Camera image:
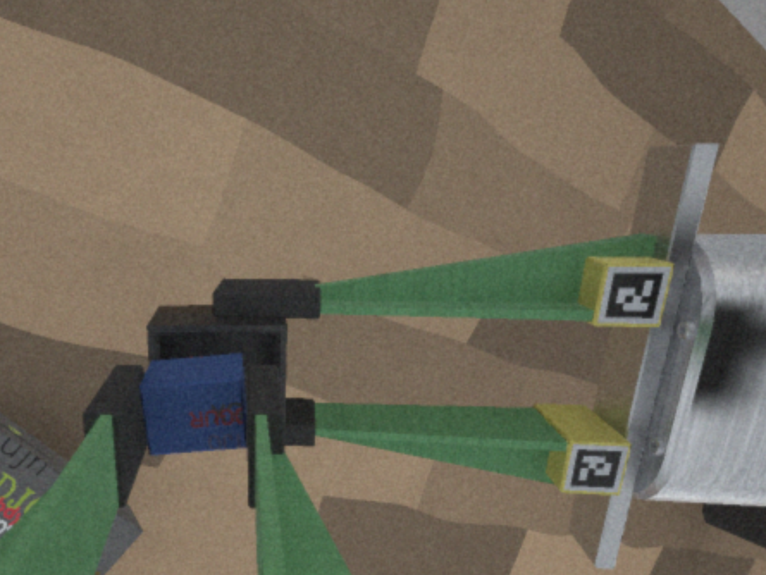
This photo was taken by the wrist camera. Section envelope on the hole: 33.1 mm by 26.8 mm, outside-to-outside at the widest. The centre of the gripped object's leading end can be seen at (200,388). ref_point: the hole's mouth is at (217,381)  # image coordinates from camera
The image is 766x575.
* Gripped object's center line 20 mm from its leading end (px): (194,416)

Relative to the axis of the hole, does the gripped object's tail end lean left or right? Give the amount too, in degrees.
0°
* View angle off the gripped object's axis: 21°

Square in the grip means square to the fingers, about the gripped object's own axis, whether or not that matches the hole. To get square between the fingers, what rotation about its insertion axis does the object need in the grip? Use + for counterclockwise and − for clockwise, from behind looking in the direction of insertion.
-5°

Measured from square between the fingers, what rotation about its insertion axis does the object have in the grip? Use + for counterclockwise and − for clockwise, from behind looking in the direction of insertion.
5°

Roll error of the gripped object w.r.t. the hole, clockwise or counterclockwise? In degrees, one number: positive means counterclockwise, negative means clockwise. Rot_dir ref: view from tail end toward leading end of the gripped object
+5

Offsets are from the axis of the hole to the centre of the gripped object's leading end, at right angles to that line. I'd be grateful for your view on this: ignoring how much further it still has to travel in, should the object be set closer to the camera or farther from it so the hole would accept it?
closer

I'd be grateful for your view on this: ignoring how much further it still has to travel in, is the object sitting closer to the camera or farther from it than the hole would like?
farther
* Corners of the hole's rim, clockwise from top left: (158,336), (275,336), (274,423), (163,423)

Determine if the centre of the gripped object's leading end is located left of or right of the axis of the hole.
Left

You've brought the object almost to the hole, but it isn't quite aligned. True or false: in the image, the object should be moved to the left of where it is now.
False
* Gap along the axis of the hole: 3.6 mm
